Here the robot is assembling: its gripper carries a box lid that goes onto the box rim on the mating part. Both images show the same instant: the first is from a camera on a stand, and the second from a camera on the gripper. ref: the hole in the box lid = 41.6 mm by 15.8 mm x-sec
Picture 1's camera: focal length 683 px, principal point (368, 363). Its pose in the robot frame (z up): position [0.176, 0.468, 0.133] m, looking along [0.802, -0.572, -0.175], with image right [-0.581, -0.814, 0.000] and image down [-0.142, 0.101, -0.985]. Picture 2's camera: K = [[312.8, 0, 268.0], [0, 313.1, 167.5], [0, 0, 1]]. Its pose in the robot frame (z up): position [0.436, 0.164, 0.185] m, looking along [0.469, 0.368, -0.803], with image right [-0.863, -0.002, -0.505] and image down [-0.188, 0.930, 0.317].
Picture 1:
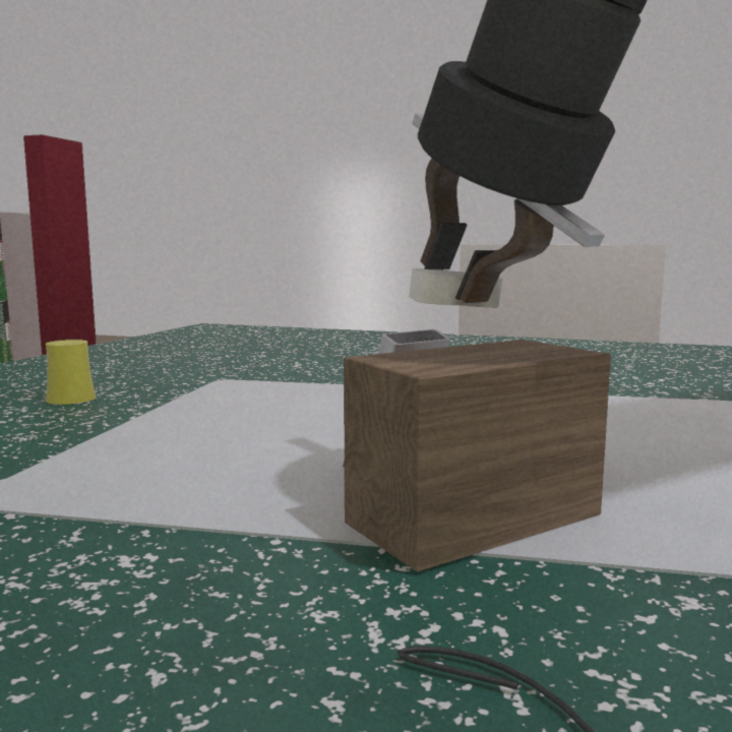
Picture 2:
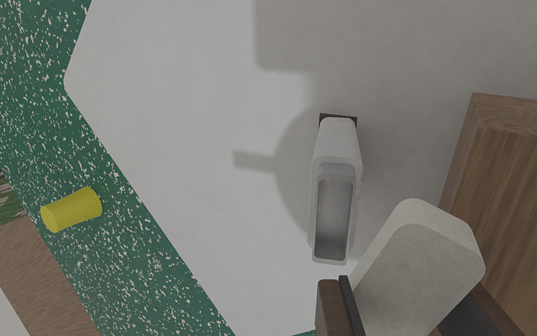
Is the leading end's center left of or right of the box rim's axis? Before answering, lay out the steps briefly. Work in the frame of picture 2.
Leading end at (396, 270), box rim at (332, 222)
Gap along the axis ≈ 28.2 mm
Pushed straight on, it lands at (383, 220)
Its miss has a component of 51.1 px right
Scale that way ≈ 2.73 px/mm
Offset = 51.1 / 2.73 = 18.7 mm
So: Right

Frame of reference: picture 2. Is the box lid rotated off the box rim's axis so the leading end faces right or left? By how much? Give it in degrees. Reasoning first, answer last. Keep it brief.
Leading end at (396, 270)
10 mm back along its center line: (395, 293)
If it were straight, that would be at (402, 295)
The difference has a component of 7.2 px left
At about 4.08 px/mm, that's 7.2 / 4.08 = 1.8 mm
Its back end leans asin(1.8 / 10) = 10° that way, so its leading end points right
So: Right, 10 degrees

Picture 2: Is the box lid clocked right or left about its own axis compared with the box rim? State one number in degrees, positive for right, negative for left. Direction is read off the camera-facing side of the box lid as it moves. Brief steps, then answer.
Across its leading end, its midline runs from (364, 252) to (429, 289)
Matched to the box rim, that would run from (361, 262) to (434, 279)
So it's rolled about 21° right
So: 21

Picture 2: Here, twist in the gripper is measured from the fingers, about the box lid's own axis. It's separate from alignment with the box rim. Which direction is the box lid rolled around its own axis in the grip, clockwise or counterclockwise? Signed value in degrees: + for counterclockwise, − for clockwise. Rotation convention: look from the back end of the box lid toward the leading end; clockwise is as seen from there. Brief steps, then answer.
Across its leading end, its midline runs from (364, 252) to (429, 289)
Square in the fingers, that would run from (361, 262) to (434, 279)
So it's rolled about 22° clockwise
So: -22

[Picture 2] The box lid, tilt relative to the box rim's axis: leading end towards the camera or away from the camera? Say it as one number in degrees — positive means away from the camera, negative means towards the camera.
4
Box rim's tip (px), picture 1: (416, 336)
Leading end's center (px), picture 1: (453, 302)
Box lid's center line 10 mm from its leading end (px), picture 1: (456, 283)
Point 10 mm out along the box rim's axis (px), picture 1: (420, 320)
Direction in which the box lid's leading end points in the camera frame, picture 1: [-0.11, 0.96, 0.26]
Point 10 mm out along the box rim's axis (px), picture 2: (332, 236)
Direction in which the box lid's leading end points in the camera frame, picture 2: [0.38, -0.30, 0.87]
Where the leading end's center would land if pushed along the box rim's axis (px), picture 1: (441, 350)

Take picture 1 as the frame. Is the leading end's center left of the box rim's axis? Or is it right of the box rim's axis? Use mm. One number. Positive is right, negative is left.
15.0

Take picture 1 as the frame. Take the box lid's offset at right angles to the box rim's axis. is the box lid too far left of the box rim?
no
